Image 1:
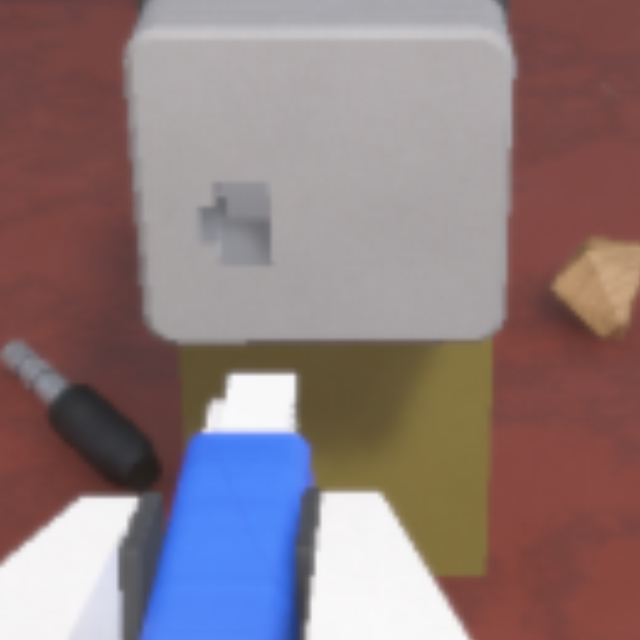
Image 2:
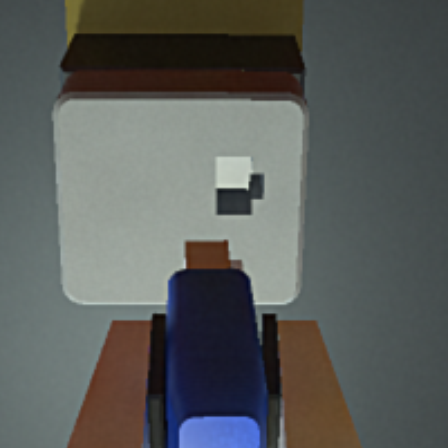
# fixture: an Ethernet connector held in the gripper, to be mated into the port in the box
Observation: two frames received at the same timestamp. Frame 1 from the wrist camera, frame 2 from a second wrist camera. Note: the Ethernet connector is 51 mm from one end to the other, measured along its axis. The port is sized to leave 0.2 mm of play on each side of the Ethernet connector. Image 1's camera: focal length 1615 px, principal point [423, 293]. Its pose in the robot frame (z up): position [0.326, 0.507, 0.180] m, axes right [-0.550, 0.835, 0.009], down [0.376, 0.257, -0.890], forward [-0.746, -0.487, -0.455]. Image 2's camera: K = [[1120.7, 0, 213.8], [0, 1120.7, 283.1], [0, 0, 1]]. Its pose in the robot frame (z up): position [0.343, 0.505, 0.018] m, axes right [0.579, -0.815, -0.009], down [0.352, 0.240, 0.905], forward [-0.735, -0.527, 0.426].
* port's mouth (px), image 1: [243, 225]
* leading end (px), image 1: [265, 420]
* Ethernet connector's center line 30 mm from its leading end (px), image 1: [235, 595]
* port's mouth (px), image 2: [234, 186]
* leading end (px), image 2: [206, 273]
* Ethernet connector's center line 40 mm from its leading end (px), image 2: [215, 411]
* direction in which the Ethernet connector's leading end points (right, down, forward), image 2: [-0.04, -0.43, 0.90]
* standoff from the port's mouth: 44.9 mm
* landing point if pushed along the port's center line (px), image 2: [205, 176]
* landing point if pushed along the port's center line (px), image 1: [286, 239]
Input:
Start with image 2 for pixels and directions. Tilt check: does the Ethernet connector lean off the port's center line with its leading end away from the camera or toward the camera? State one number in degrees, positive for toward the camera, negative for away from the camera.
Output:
1
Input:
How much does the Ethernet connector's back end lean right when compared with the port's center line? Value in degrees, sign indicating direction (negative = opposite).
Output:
1
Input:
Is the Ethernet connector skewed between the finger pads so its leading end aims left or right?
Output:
left
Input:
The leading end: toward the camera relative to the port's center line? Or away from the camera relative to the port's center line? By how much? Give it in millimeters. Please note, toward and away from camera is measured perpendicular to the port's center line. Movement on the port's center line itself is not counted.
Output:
toward, 2.3 mm
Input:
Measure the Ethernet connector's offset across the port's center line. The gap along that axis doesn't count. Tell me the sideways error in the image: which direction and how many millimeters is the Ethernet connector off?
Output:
Left, 5.4 mm
